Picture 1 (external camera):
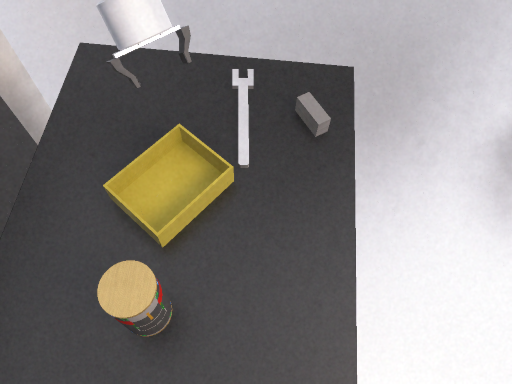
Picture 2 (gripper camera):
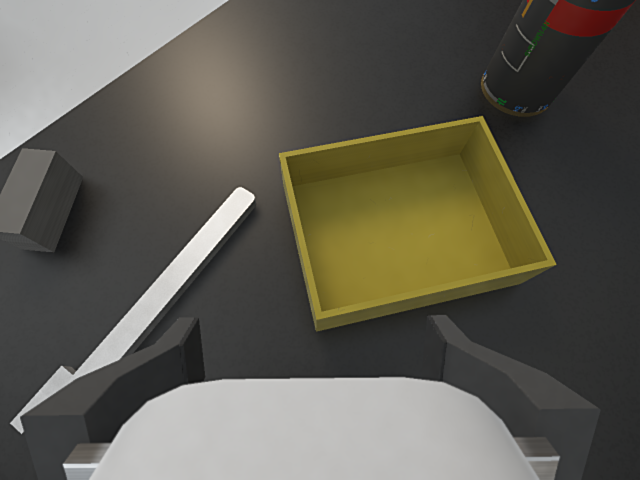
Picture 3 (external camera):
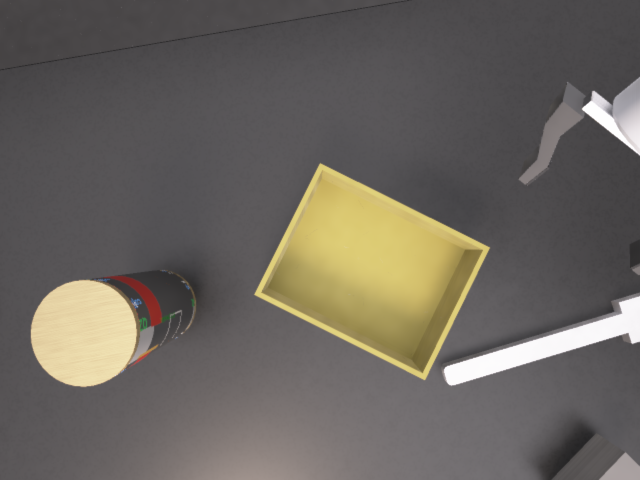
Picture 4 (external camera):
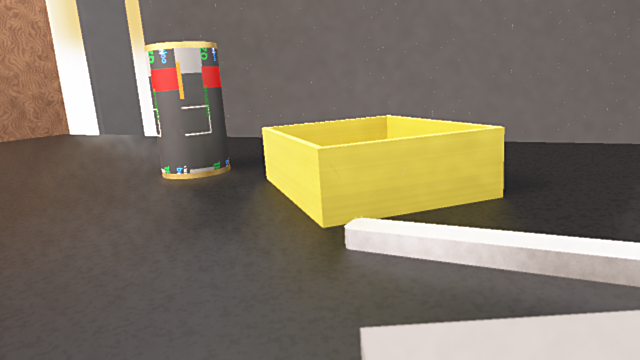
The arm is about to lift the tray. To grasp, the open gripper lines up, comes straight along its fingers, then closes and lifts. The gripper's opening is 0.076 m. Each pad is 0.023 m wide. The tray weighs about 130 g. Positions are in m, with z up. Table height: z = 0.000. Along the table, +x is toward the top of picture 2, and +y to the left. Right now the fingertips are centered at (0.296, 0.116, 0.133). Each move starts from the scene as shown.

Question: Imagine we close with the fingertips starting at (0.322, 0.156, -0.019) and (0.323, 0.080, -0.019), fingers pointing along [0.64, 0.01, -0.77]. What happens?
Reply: A finger hits the table on the way in.

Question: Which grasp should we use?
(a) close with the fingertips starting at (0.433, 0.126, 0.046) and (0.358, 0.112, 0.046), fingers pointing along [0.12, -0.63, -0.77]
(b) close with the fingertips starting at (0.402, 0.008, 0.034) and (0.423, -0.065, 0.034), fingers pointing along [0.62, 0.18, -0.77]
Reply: (b)

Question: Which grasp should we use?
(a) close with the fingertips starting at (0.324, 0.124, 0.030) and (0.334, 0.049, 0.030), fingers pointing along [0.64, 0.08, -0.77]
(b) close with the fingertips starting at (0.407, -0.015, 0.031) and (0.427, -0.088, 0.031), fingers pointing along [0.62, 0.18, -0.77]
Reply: (b)

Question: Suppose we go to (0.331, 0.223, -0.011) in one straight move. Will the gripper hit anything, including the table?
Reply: Yes

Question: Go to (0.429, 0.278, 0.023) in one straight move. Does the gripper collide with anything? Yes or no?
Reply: Yes

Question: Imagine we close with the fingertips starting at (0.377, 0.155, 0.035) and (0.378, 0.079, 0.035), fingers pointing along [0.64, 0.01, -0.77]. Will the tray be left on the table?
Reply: No.

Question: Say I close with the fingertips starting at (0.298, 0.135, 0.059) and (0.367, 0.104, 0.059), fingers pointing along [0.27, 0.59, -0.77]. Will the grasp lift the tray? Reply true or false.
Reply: false

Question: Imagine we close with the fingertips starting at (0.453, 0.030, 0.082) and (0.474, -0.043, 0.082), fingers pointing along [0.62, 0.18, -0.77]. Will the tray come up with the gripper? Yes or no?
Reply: No

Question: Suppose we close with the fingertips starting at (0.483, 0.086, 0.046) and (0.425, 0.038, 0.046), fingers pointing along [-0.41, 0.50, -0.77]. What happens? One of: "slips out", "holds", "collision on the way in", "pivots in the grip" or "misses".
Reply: pivots in the grip
